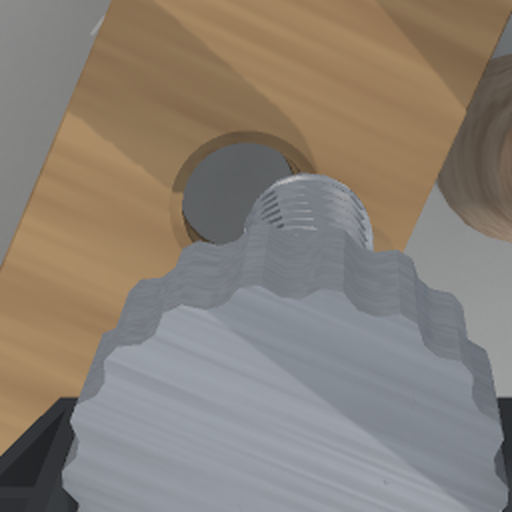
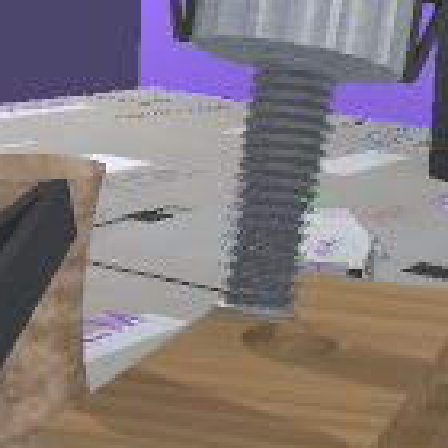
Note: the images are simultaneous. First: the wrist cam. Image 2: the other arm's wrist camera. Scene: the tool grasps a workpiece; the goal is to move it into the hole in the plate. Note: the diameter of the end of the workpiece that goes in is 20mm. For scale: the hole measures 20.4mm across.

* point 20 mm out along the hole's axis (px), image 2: (302, 250)
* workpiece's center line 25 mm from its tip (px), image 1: (303, 299)

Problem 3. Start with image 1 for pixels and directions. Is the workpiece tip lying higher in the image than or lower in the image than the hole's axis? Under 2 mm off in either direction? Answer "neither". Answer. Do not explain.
lower

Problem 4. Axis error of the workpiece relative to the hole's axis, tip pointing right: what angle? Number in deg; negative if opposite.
8

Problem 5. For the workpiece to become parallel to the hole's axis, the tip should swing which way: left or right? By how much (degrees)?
8 degrees left
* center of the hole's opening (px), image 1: (247, 209)
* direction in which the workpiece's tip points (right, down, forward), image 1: [0.00, -0.44, 0.90]
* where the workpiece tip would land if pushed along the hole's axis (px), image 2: (254, 334)
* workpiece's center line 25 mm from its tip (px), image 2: (274, 201)
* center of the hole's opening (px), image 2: (297, 338)
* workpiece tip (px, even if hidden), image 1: (309, 231)
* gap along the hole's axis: 4.8 mm
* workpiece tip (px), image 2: (255, 313)
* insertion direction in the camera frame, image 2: [-0.08, 0.99, 0.15]
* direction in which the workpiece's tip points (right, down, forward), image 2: [-0.14, 0.98, -0.13]
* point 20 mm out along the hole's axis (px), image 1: (256, 224)
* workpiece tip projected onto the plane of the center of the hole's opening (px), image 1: (305, 227)
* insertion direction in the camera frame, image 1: [-0.14, -0.20, 0.97]

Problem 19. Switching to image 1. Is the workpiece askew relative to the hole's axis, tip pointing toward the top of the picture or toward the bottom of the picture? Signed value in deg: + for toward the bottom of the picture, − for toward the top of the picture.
-15

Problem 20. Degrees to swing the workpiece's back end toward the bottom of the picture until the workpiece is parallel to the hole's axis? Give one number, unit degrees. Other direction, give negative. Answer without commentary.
-15

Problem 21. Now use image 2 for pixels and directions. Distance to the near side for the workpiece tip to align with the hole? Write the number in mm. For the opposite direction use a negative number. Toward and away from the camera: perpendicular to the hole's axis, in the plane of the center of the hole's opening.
2.1

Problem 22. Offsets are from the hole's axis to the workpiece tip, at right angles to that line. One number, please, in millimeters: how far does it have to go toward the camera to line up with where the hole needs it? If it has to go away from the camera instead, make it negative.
+2.1 mm

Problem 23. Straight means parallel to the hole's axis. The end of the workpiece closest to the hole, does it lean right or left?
It leans left.

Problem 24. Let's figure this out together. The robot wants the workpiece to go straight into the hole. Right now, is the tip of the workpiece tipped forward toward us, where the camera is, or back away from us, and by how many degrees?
Forward toward us, 15 degrees.

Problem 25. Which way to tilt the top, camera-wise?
Toward the camera.
